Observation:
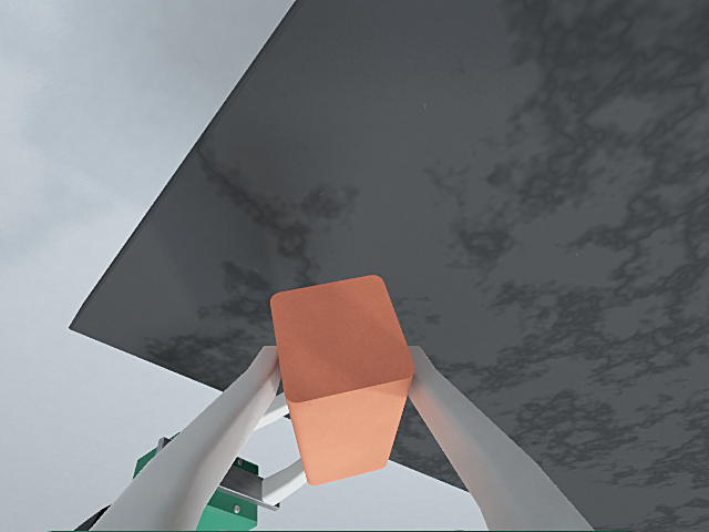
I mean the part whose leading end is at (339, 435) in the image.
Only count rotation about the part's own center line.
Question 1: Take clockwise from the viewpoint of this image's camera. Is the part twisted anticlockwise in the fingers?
yes
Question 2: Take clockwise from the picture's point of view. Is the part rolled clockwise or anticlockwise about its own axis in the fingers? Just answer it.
anticlockwise
